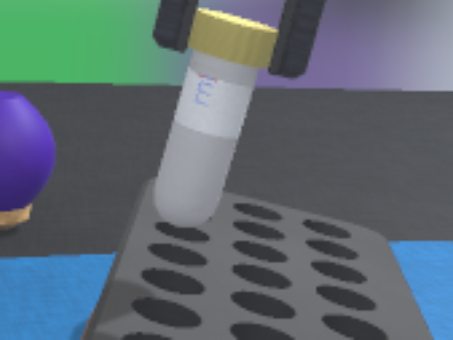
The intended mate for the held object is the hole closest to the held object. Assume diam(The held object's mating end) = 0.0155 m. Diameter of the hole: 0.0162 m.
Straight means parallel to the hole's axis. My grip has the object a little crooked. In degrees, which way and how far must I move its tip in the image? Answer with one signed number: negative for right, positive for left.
-2°
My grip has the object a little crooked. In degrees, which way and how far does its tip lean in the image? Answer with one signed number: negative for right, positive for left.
2°
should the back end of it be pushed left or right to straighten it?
left
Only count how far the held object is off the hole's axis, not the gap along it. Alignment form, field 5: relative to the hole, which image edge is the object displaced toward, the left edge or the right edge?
Left edge
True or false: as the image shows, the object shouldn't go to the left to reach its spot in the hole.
True
